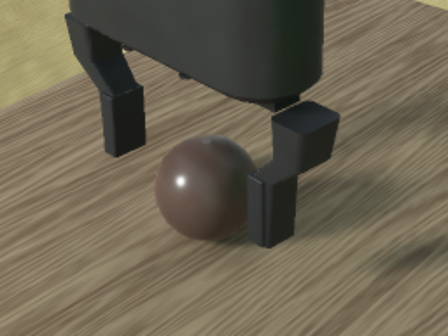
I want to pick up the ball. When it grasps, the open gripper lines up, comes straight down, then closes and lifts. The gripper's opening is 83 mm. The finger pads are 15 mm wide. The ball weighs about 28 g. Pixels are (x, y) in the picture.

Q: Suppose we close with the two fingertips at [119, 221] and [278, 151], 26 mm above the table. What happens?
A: It's held firmly, and lifts cleanly.
